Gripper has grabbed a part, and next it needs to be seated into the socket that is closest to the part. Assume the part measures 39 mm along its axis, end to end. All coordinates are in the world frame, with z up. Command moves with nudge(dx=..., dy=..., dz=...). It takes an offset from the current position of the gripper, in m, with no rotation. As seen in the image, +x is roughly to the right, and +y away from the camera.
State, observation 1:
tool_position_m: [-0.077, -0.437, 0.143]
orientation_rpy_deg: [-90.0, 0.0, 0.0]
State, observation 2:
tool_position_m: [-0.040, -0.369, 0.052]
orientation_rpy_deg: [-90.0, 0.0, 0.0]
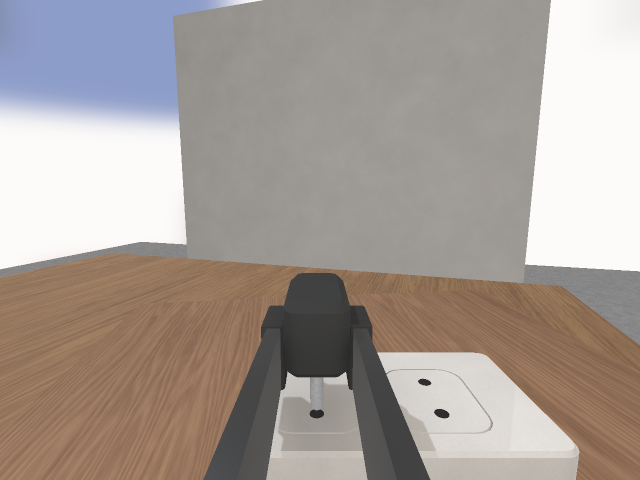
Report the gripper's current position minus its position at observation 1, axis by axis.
[0.037, 0.068, -0.091]
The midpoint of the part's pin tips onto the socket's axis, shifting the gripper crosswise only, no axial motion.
nudge(dx=0.000, dy=0.000, dz=0.000)
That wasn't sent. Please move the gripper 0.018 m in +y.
nudge(dx=0.000, dy=0.018, dz=0.000)
